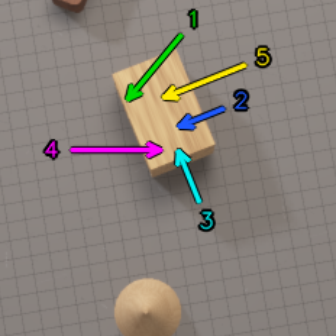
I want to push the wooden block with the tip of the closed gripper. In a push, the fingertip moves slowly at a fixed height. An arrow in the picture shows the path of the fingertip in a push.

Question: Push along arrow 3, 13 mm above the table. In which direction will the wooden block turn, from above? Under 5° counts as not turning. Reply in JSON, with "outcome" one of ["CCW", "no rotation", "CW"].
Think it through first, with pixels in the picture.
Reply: The push goes from (199, 201) to (178, 151).
In the picture, it goes mostly up.
The center of mass is at (163, 114).
The push's line passes through the center of mass.
Pushing up, through the center of mass, slides it with almost no turn.
Answer: {"outcome": "no rotation"}
